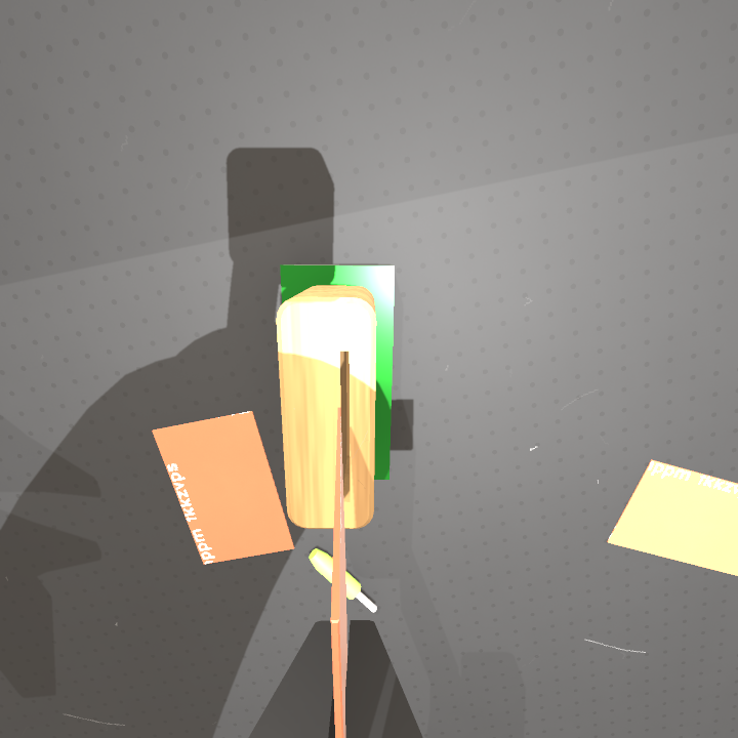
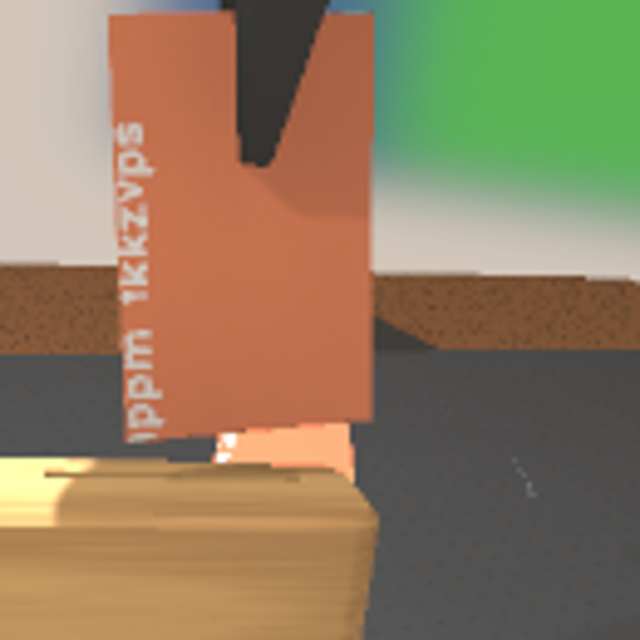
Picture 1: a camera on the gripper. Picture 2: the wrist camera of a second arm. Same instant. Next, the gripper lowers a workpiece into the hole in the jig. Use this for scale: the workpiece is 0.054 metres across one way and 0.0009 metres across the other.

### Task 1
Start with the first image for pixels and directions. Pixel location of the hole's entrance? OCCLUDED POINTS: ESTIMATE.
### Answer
[345, 430]
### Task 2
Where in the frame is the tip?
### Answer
[341, 487]
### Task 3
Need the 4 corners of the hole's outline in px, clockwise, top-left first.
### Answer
[340, 351], [349, 351], [350, 502], [341, 501]
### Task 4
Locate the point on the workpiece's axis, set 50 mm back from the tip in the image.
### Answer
[342, 599]
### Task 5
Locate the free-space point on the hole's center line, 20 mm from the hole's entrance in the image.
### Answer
[341, 459]
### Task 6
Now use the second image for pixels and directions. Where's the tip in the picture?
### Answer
[251, 431]
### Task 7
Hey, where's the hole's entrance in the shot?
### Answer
[177, 476]
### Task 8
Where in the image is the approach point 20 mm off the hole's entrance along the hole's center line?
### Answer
[186, 387]
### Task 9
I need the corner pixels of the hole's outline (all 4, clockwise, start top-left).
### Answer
[44, 470], [300, 476], [304, 481], [44, 476]
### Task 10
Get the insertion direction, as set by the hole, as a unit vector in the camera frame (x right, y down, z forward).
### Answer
[-0.11, 0.96, 0.26]
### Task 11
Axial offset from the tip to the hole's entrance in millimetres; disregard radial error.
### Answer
11.0 mm
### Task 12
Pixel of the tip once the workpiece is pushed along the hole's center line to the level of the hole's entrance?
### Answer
[245, 478]
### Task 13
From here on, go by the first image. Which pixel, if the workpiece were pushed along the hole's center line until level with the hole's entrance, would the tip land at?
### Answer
[344, 469]
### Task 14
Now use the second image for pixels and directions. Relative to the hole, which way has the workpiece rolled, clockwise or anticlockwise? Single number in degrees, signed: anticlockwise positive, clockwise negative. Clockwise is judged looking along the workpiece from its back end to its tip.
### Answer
1
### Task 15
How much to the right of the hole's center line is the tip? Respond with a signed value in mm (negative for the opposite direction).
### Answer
14.7
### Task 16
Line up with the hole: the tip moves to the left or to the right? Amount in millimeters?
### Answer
Left, 14.7 mm
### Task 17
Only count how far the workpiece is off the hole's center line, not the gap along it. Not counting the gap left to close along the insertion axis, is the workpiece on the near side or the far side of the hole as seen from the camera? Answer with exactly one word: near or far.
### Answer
far
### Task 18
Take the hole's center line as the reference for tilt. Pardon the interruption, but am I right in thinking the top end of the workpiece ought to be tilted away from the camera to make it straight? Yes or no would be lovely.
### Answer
No
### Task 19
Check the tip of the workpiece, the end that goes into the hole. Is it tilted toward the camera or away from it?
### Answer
Toward the camera
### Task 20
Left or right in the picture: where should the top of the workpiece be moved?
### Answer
Right
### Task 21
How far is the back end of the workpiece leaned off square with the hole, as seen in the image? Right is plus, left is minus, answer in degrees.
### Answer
-8°
